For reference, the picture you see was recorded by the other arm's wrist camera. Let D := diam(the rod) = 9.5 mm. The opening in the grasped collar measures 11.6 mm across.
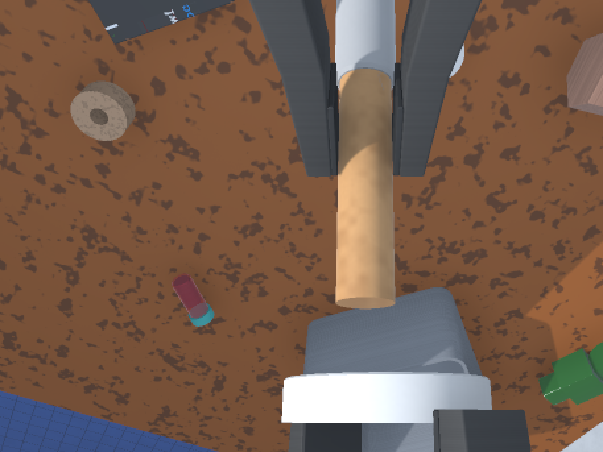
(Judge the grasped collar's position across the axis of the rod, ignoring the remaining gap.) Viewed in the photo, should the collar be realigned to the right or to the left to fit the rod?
Left
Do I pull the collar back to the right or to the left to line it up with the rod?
left
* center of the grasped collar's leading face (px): [386, 379]
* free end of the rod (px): [365, 303]
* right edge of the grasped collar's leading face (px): [487, 379]
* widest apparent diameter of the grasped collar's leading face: 205 px
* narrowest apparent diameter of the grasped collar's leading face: 14 px
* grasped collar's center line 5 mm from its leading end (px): [386, 412]
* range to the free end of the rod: 8.8 cm
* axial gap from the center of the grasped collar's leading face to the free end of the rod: 11.7 mm
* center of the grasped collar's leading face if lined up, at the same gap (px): [365, 378]
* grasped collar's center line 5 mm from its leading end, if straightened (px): [386, 412]
